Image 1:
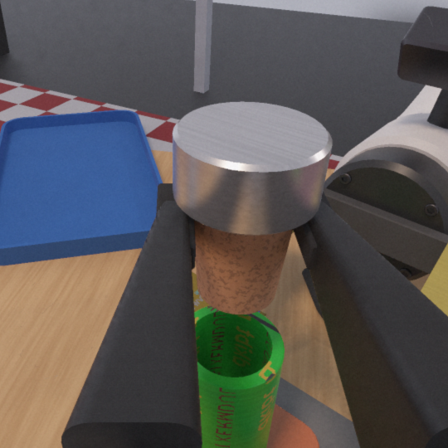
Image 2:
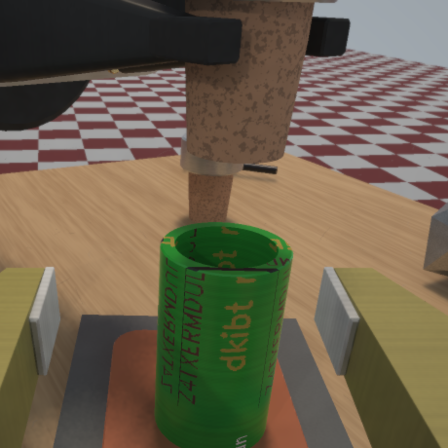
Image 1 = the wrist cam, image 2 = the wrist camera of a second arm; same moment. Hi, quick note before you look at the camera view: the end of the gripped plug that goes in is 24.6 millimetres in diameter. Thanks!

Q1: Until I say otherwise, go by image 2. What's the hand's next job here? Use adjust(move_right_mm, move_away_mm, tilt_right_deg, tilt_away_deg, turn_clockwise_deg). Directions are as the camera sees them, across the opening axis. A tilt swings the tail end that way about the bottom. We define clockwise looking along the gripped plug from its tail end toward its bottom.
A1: adjust(0.1, 0.0, 0, 0, 0)
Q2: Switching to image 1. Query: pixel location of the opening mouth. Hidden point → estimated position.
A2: (230, 341)
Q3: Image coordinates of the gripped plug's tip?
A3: (236, 285)
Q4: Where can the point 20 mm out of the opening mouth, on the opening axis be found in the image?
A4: (235, 292)
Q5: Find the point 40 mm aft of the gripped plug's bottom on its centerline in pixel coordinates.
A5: (248, 154)
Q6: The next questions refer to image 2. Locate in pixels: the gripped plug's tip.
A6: (234, 150)
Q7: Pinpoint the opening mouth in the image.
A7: (226, 245)
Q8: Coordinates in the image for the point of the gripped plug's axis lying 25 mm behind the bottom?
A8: (246, 25)
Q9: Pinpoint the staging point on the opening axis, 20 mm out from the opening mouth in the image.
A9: (234, 163)
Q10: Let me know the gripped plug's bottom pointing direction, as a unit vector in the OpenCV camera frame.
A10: [-0.03, 0.88, 0.48]
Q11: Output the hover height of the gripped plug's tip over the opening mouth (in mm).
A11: 22.9 mm
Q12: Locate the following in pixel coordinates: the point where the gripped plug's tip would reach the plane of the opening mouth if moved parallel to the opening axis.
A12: (225, 245)
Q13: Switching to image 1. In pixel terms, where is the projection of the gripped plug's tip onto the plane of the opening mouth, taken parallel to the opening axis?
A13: (230, 341)
